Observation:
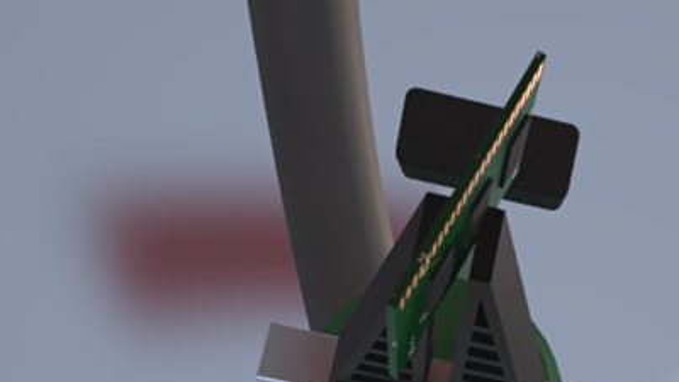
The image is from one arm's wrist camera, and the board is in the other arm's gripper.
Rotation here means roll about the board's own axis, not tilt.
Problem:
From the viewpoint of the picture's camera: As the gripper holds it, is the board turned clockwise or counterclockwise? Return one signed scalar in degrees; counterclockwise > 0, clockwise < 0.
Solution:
-16.9
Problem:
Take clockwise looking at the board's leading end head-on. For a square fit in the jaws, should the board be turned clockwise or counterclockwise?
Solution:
Counterclockwise
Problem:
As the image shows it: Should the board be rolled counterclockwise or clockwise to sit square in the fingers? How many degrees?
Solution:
Counterclockwise, 16.9 deg
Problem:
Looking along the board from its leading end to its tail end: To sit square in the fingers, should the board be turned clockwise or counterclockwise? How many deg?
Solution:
Counterclockwise, 16.9 deg
